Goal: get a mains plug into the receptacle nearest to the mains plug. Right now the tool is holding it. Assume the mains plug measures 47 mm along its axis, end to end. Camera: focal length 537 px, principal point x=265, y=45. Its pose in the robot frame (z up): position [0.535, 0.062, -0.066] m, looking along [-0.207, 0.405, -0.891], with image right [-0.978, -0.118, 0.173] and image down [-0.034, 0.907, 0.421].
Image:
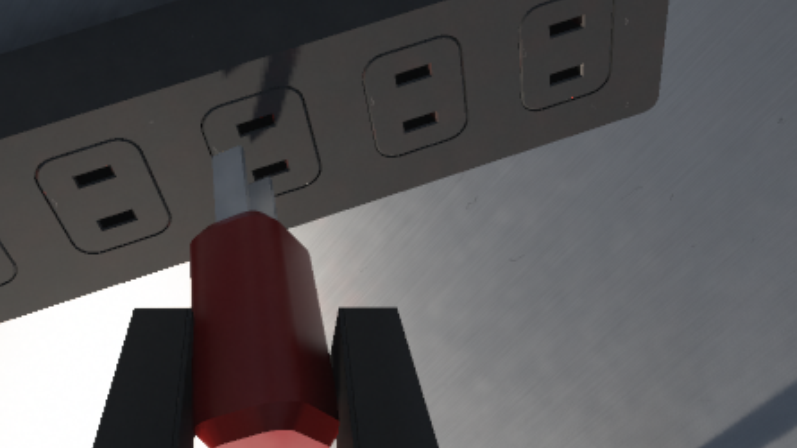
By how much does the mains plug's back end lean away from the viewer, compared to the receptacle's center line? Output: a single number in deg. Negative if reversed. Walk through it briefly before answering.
Tip at x=242, y=167
30 mm back along its center line: x=259, y=320
If it were straight, that would be at x=269, y=288
The difference has a component of 33.8 px away from the viewer
At about 4.32 px/mm, that's 33.8 / 4.32 = 7.8 mm
Its back end leans asin(7.8 / 30) = 15° that way, so its tip points toward the viewer
Answer: 15
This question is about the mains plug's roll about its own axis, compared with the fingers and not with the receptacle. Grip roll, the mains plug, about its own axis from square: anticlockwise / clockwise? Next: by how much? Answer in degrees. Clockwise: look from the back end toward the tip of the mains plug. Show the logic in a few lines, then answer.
Across its tip, its midline runs from x=229, y=172 to x=256, y=161
Square in the fingers, that would run from x=227, y=168 to x=258, y=165
So it's rolled about 26° anticlockwise
Answer: 26° anticlockwise
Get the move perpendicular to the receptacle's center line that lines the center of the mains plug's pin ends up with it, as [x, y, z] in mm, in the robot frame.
[-5.5, 0.1, 0.0]
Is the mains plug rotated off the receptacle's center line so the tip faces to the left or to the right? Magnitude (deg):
6° right
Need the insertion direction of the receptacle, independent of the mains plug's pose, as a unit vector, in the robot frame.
[0.00, 0.00, -1.00]
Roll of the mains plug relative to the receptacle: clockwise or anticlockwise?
anticlockwise
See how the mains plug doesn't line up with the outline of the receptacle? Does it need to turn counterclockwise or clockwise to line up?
clockwise
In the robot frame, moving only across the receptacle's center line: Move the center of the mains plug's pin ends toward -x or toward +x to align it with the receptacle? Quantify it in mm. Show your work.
Move to the right ≈ 5.2 mm, along [-0.95, -0.31, 0.00]
Move away from the viewer ≈ 1.8 mm, along [-0.31, 0.95, 0.00]
x: 5.2 × -0.95 + 1.8 × -0.31 = -5.5 mm
Answer: 5.5 mm -x
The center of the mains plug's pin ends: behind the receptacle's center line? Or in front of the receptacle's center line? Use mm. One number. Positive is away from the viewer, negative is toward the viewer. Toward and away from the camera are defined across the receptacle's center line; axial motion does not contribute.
-1.8
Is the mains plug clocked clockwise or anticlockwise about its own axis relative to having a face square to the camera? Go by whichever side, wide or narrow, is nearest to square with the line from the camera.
anticlockwise
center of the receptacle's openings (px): x=263, y=148
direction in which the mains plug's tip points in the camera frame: [-0.12, -0.66, 0.75]
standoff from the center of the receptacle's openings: 6.5 mm
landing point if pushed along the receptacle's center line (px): x=238, y=148
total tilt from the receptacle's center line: 16°
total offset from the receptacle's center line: 5.5 mm
